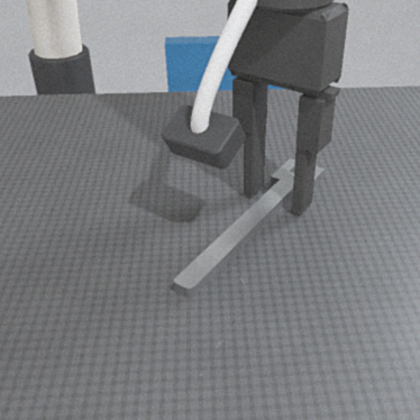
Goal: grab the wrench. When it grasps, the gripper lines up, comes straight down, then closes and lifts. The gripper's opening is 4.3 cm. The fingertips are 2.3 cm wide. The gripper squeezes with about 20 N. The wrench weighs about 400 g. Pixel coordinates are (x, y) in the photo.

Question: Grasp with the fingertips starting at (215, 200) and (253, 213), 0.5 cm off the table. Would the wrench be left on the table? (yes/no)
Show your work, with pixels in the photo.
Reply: Way in: a finger hits the wrench at (249, 214).
Answer: yes
